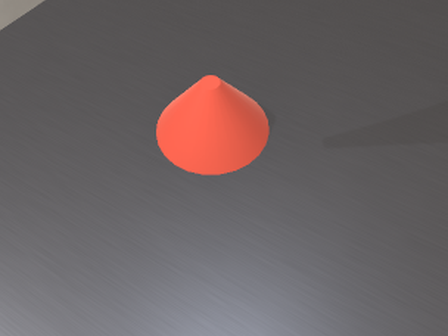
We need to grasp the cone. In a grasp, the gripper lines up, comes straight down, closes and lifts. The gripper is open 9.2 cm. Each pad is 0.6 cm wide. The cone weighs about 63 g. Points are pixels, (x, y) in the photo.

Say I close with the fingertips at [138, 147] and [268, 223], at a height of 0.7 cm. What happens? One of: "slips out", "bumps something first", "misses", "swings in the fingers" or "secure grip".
misses
